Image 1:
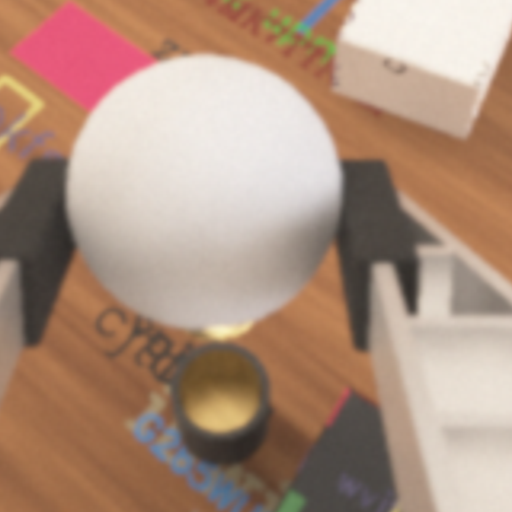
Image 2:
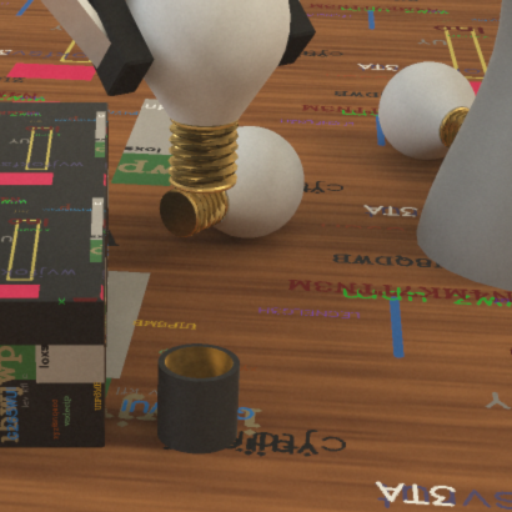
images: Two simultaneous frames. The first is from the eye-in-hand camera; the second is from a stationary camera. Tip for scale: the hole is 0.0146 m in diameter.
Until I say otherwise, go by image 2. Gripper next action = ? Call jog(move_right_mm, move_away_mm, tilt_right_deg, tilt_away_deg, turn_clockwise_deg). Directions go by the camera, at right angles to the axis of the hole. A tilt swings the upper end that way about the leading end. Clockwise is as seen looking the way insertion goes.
jog(0.2, 0.2, 0, -1, 0)
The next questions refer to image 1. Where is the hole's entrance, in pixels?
[220, 389]
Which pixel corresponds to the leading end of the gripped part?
[214, 297]
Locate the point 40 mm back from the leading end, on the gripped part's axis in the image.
[201, 159]
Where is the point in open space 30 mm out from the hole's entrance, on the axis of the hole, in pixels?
[214, 325]
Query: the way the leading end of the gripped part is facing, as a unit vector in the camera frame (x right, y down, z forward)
[0.04, 0.53, 0.85]
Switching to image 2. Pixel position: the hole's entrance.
[198, 362]
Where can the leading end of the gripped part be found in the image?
[202, 182]
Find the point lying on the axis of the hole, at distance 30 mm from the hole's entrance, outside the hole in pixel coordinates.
[202, 231]
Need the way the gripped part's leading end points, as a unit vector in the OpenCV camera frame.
[0.00, 0.90, 0.44]
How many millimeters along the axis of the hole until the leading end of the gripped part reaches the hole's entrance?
40.7 mm
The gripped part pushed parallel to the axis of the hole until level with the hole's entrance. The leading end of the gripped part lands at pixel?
[198, 362]
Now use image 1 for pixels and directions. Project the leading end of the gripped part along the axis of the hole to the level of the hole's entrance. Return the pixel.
[221, 389]
